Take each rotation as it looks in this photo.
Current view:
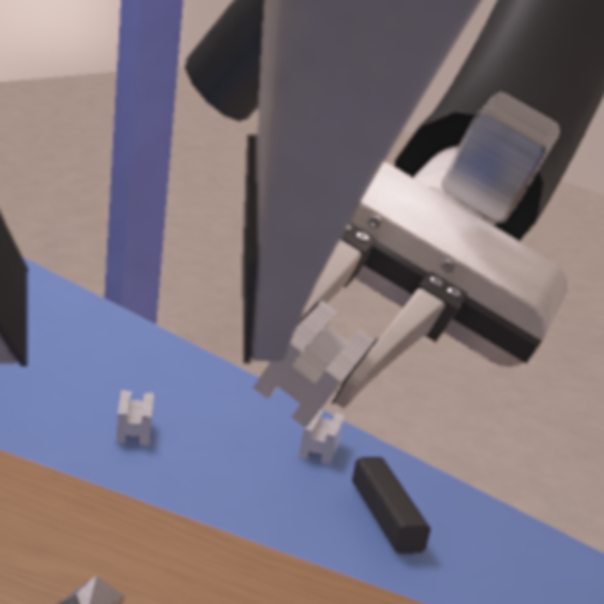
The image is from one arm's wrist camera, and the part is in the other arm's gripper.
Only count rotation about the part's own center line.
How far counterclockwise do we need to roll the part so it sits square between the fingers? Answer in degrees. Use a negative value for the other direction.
+7
